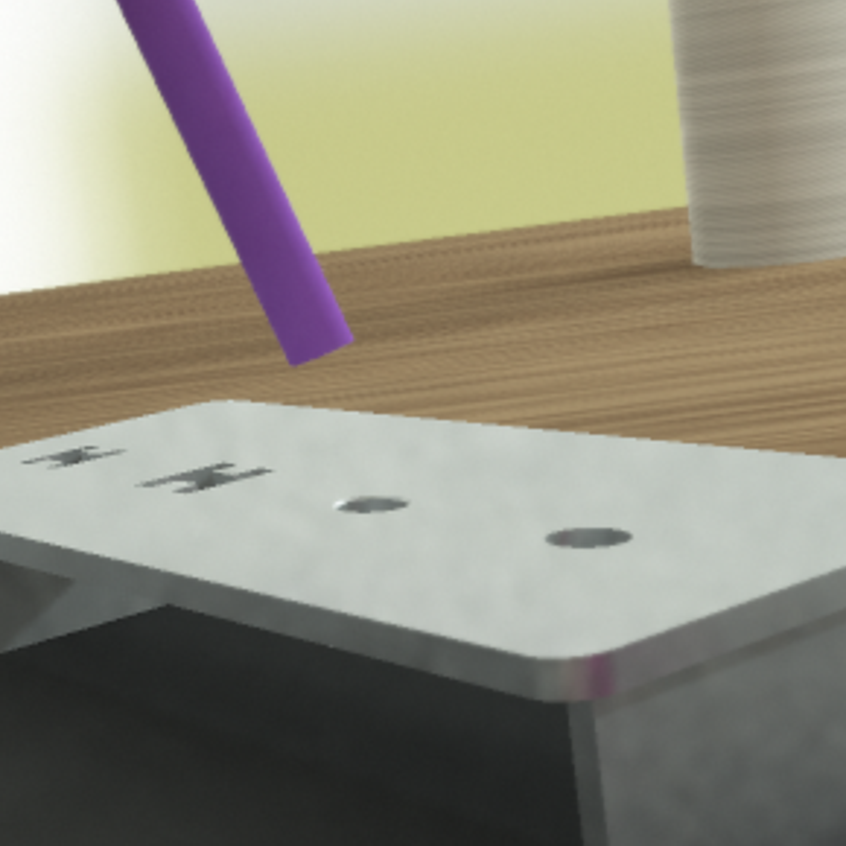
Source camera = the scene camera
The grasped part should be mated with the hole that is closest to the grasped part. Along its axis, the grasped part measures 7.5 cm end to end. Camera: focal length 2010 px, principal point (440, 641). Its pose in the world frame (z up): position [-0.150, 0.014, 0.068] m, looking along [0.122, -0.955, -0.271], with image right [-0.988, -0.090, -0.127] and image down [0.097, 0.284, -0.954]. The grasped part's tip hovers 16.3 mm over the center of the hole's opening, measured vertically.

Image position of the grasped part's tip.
(321, 352)
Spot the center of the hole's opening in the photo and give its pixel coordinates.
(372, 503)
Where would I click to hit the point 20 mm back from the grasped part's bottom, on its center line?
(233, 165)
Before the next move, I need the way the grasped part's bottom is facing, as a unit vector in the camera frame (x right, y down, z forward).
[0.42, 0.88, 0.23]
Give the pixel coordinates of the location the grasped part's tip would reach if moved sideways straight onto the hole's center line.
(349, 346)
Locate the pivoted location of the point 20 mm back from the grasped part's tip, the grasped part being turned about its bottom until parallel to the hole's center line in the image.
(292, 148)
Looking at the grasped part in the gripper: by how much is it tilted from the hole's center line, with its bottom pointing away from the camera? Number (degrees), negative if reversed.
-2
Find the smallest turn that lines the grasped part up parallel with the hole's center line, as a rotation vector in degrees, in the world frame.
[1, -17, 0]
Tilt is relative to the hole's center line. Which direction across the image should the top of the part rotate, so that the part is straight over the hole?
Right
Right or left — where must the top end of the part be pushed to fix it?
It must be pushed to the right.
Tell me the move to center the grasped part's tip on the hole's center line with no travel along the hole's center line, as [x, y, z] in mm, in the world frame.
[-2.5, -2.3, 0.0]
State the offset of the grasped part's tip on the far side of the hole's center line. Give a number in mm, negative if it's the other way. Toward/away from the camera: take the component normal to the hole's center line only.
-1.9
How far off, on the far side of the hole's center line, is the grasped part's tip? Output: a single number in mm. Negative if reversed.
-1.9
